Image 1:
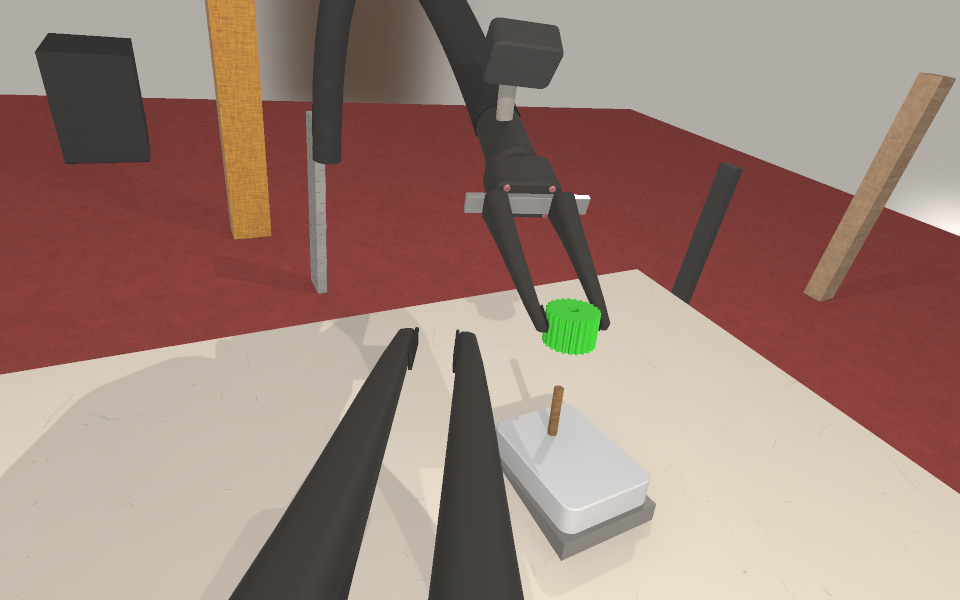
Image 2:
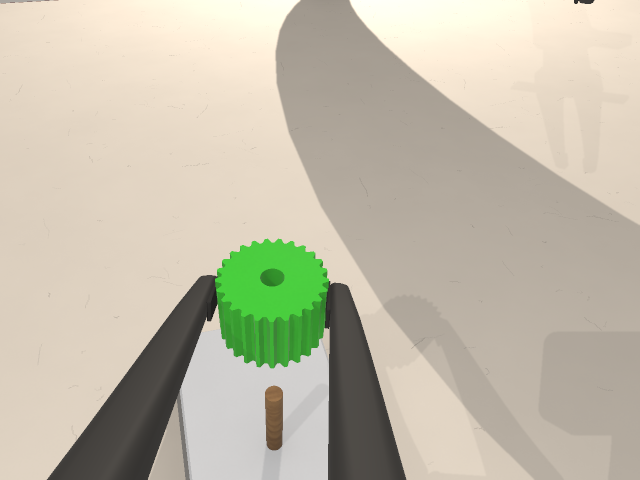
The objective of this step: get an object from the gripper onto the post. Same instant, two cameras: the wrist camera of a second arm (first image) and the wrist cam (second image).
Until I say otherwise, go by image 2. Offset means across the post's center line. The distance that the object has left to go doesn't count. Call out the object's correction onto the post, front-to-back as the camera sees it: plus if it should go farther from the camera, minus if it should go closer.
-2.6 mm
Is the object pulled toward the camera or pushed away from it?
pushed
